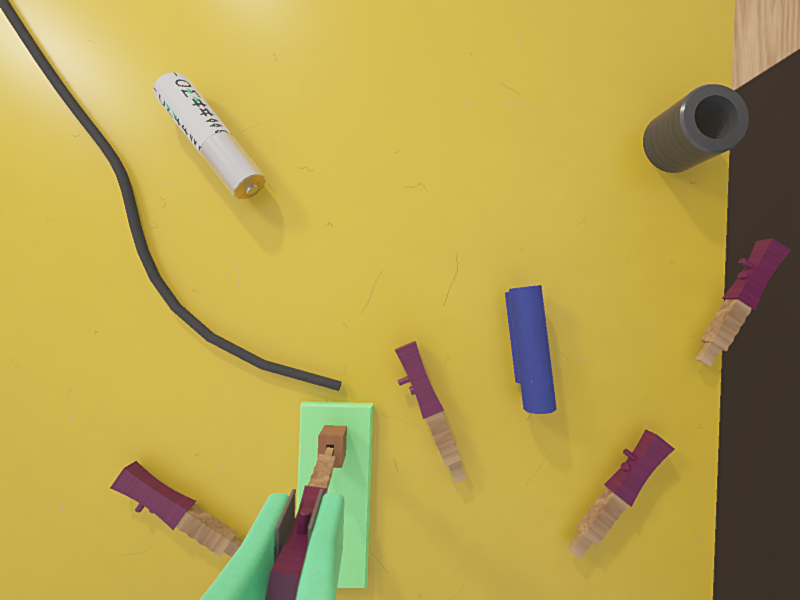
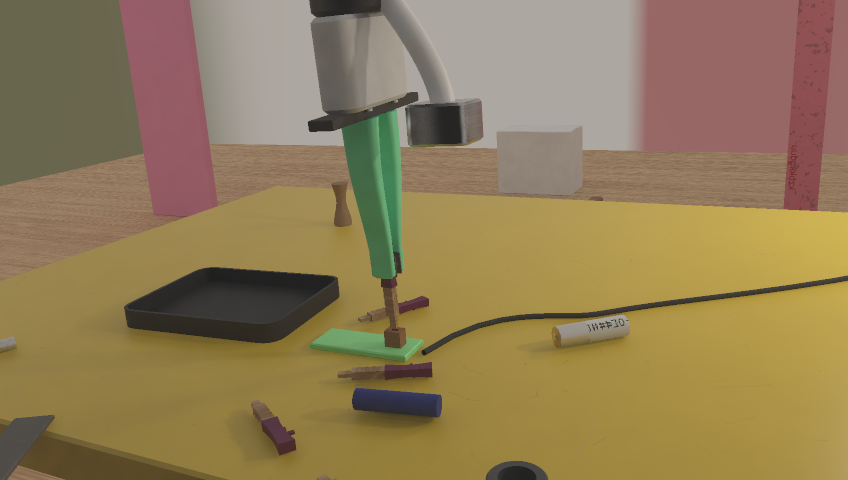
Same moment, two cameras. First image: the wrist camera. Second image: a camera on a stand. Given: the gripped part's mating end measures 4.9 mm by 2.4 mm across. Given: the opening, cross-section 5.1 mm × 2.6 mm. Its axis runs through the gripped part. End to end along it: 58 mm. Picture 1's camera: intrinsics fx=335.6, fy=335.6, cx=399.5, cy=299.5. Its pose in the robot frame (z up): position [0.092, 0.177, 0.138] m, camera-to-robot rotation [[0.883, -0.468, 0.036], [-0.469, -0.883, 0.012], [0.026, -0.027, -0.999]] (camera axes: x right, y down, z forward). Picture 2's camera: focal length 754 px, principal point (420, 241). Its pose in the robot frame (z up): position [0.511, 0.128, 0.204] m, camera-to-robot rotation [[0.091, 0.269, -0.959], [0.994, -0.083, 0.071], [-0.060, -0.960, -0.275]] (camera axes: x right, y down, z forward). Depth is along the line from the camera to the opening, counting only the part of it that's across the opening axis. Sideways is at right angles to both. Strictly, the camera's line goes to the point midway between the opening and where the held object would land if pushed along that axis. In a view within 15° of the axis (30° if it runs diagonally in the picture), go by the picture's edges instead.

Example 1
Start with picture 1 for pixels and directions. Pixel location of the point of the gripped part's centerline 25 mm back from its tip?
(315, 495)
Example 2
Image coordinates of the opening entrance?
(330, 451)
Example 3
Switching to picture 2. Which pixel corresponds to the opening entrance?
(394, 329)
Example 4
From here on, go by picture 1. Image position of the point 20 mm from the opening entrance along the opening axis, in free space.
(318, 479)
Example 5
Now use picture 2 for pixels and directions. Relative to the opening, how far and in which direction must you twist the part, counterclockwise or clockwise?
Twist it 8.6° counterclockwise.
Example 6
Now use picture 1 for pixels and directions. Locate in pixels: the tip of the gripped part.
(329, 454)
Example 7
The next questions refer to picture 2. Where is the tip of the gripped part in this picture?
(394, 327)
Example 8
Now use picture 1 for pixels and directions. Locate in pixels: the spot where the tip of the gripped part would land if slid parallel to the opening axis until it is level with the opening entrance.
(330, 452)
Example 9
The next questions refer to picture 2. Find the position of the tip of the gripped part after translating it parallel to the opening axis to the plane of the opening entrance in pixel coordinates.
(394, 329)
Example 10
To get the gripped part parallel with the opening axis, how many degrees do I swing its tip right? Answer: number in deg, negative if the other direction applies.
-2.5
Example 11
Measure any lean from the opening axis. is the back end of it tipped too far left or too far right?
left
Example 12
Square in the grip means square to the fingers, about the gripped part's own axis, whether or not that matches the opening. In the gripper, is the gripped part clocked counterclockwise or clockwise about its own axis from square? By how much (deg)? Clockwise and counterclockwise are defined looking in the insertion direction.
8.6° clockwise
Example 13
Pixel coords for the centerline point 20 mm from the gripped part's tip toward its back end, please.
(390, 298)
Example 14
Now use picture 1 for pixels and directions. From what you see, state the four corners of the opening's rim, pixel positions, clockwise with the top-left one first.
(326, 444), (333, 444), (333, 458), (326, 458)
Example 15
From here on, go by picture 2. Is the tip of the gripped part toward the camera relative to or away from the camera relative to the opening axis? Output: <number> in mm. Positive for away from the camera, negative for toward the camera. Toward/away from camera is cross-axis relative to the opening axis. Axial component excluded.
0
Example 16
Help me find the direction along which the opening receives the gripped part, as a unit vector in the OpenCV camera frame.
[0.06, 0.96, 0.27]
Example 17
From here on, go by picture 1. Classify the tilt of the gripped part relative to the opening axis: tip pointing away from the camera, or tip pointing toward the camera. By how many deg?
0.9° toward
